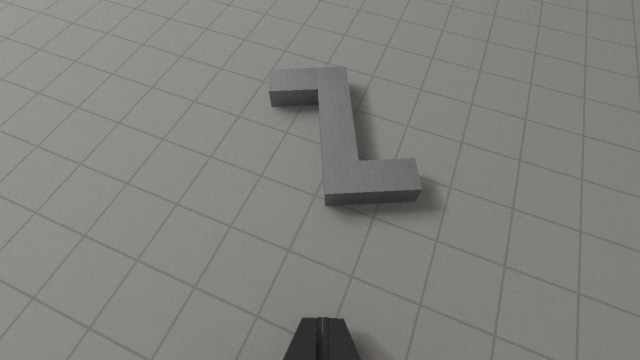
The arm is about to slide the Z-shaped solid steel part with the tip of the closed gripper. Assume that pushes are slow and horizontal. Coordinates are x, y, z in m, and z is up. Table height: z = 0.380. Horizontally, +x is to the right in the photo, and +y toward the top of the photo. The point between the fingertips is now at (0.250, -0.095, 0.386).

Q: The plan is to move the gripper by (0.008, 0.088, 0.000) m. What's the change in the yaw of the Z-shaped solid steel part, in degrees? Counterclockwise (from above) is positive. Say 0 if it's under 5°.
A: 0

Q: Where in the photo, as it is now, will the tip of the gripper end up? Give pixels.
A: (336, 141)

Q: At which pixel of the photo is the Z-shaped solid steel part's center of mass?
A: (336, 130)

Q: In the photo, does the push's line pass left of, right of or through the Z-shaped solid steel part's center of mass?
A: Through it
